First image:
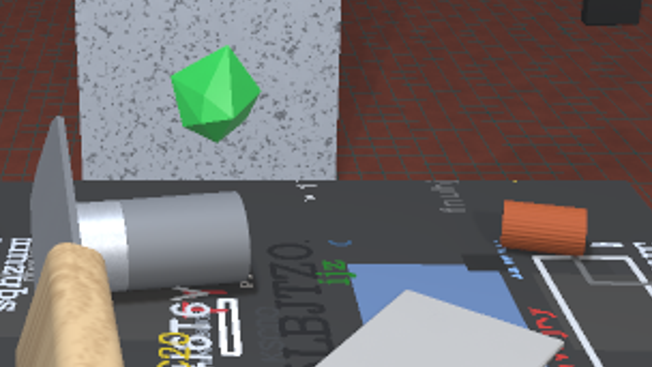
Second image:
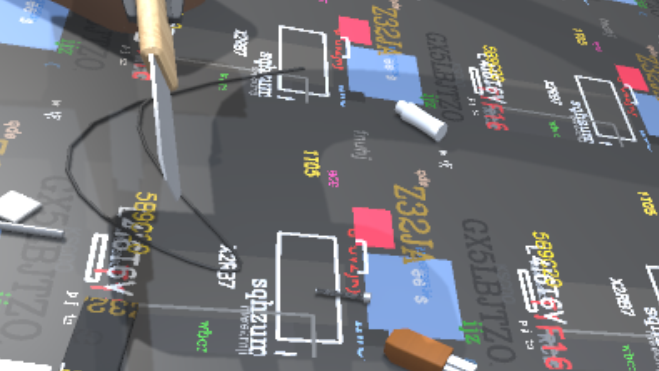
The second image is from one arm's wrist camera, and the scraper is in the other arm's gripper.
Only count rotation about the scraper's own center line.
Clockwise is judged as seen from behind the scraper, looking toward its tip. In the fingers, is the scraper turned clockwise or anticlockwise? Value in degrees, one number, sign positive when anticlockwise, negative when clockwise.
-14
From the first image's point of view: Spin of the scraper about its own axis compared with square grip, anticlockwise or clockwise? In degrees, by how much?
14 deg clockwise
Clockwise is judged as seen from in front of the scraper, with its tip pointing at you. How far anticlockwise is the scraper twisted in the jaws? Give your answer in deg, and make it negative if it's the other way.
+14
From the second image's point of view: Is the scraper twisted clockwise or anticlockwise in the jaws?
anticlockwise
